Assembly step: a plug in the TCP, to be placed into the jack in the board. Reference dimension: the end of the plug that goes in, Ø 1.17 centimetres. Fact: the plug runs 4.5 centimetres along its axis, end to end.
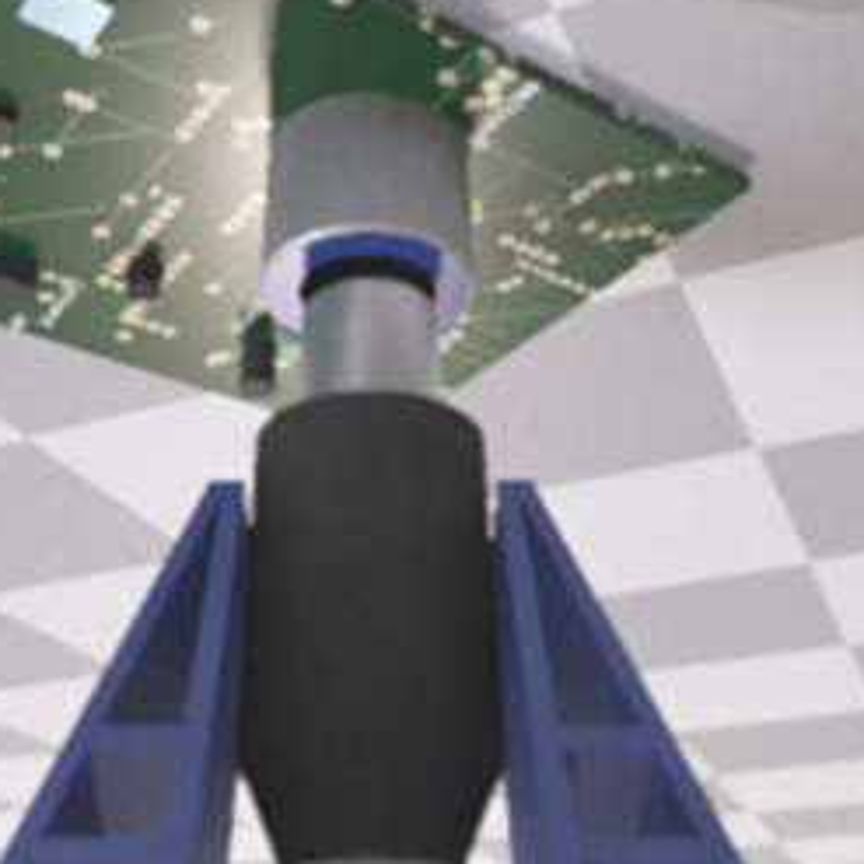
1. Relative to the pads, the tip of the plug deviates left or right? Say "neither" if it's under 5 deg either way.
neither
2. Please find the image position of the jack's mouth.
(367, 293)
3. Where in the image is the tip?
(369, 301)
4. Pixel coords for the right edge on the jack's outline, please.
(437, 293)
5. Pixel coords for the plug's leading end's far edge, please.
(369, 327)
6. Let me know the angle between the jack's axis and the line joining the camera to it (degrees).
56 deg
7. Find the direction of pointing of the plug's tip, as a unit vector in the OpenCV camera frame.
[0.00, -0.80, 0.59]
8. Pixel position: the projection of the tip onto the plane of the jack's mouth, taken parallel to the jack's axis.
(369, 294)
